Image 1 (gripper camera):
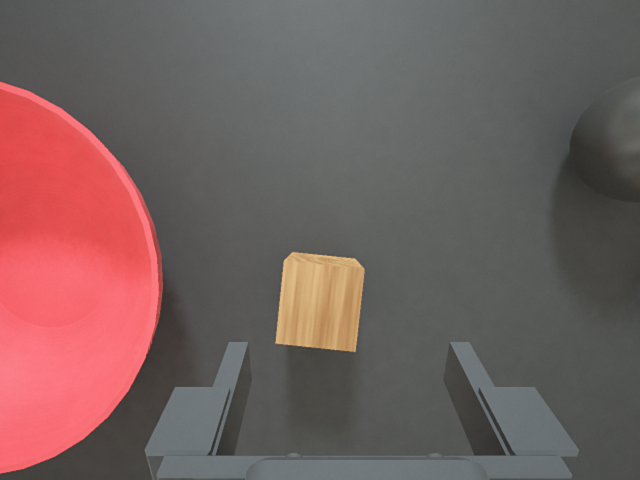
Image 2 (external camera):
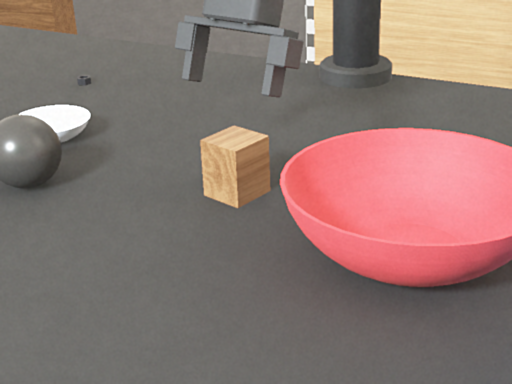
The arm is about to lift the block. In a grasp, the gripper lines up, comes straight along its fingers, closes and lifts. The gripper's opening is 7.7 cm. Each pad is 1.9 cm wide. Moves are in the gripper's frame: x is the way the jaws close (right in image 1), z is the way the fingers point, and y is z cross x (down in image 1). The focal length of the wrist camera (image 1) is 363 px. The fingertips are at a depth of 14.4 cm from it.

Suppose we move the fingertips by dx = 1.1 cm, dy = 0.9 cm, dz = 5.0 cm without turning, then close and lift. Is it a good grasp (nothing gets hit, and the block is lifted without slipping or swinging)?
No

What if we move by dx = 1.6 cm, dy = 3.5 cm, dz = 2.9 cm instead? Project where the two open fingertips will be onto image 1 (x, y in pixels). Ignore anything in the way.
[297, 374] and [449, 374]

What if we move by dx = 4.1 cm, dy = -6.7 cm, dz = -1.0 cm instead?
[365, 205] and [623, 204]

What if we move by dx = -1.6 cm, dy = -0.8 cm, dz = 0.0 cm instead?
[208, 342] and [407, 342]

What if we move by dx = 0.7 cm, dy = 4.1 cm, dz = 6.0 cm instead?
[285, 345] and [415, 345]
